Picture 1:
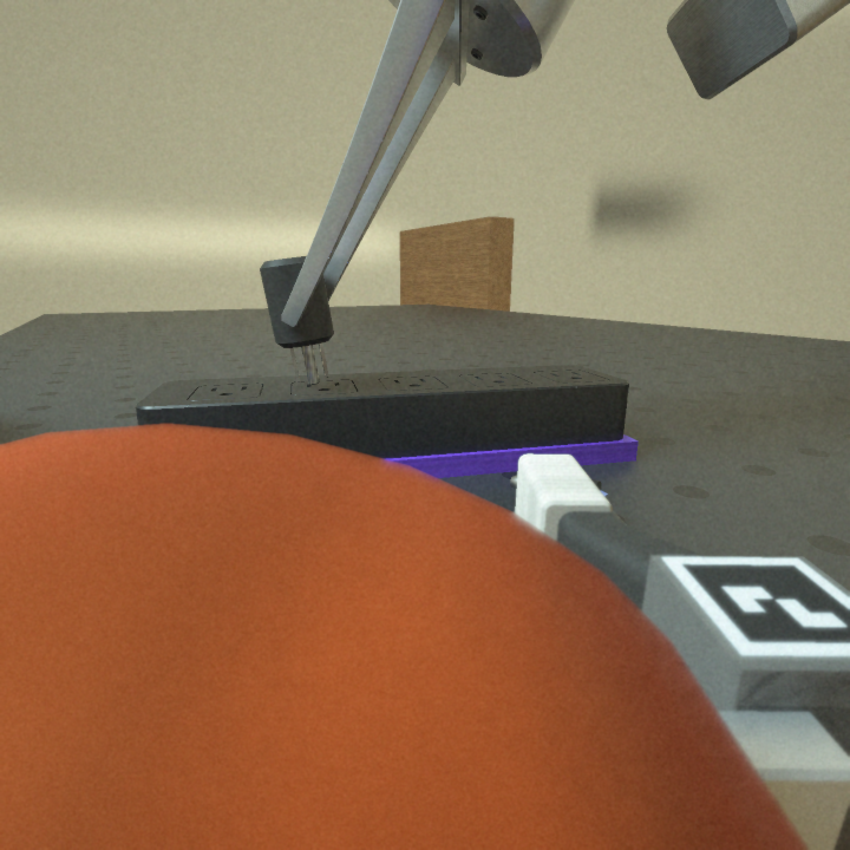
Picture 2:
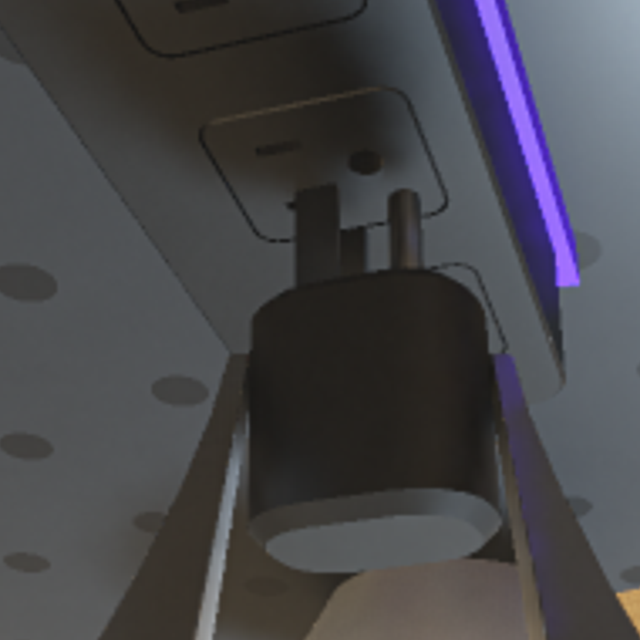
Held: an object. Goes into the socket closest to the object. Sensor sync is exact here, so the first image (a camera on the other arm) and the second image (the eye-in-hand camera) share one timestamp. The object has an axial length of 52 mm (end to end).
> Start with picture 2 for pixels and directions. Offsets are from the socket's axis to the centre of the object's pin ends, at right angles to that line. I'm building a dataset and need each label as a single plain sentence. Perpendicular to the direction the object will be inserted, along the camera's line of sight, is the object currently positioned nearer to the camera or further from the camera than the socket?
It is positioned further from the camera.
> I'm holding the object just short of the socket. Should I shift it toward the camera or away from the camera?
I should shift it toward the camera.
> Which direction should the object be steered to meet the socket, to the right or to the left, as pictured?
It should be steered to the left.
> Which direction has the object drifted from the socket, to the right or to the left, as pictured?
It has drifted to the right.
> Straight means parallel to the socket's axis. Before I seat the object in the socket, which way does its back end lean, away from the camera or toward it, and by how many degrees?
Away from the camera, by 7.2 degrees.
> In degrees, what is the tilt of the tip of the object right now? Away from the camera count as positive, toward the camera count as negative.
-7.2°
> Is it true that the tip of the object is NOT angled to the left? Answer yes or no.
no
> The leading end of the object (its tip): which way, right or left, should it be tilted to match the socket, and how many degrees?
Right, 2.8°
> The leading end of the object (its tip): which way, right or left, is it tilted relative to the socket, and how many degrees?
Left, 2.8°
